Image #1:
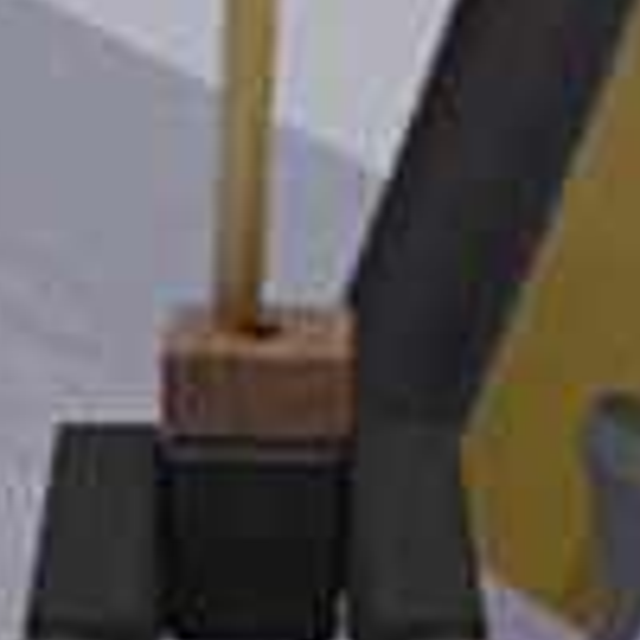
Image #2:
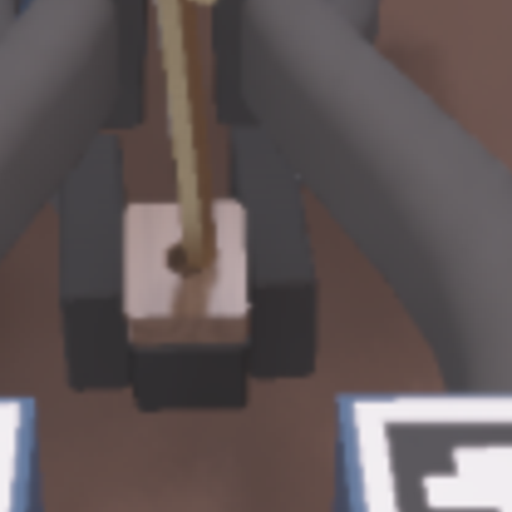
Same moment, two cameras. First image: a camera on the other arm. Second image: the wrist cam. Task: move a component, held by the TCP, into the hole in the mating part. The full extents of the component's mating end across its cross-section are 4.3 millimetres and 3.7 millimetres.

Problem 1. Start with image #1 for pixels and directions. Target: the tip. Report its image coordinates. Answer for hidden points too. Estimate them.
(235, 318)

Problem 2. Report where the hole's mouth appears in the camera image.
(259, 329)

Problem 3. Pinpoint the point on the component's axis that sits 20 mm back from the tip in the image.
(247, 65)

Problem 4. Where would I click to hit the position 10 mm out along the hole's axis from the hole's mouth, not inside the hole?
(261, 200)

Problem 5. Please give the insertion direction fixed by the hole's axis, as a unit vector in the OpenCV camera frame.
[-0.01, 0.95, 0.30]

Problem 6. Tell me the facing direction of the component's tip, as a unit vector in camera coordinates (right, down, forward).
[-0.05, 0.90, 0.44]

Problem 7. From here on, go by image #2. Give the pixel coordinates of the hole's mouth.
(185, 258)

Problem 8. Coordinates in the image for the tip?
(201, 256)

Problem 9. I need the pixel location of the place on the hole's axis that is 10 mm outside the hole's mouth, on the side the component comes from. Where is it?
(183, 209)

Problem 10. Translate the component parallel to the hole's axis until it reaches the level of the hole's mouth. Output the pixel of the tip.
(201, 260)

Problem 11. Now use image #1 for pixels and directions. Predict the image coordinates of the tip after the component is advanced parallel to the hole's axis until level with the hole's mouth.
(235, 327)

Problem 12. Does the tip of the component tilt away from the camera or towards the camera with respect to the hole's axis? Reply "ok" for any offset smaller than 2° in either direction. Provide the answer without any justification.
away

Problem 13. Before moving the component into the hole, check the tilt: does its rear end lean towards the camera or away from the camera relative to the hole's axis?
towards

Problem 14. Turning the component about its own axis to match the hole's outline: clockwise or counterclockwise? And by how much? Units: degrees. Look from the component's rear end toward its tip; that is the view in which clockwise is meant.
Unclear from this view: probably between 41° clockwise and 6° clockwise. I'd look again from closer, or from another side.

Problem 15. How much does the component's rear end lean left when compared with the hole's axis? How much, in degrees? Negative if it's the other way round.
-2
